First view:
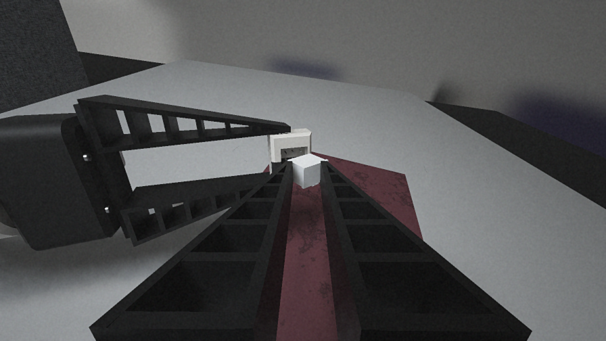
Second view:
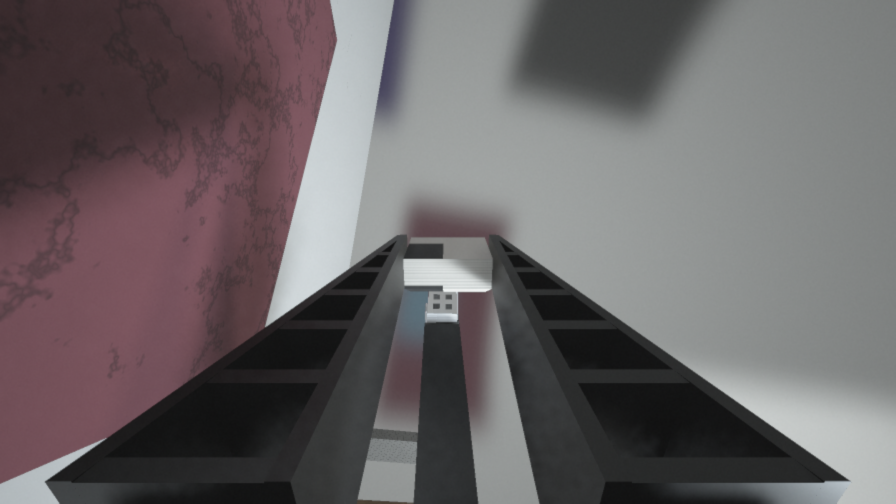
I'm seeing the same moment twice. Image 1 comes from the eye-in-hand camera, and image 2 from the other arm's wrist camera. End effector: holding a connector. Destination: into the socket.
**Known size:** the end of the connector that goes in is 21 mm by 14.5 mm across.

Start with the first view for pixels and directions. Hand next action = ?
Tilt the connector's tail end 23° left, pivoting on its leading end. Move the connector 3.3 mm up in the image. Then guide it straight in.
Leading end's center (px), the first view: x=298, y=165
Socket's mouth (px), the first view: x=294, y=156
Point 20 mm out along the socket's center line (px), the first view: x=302, y=166
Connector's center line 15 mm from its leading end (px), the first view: x=312, y=172
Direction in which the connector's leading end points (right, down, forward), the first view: [-0.65, -0.33, 0.69]
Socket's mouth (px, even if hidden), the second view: x=449, y=277
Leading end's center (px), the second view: x=442, y=296
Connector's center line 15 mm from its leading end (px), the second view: x=442, y=315
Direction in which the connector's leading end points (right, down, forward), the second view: [0.04, -0.75, -0.67]
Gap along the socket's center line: 10.7 mm
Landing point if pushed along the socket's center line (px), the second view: x=442, y=277
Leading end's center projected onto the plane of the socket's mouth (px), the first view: x=295, y=160
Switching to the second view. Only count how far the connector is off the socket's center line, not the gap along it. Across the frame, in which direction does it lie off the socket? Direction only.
left
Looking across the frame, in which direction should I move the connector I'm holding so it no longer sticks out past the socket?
To the right.
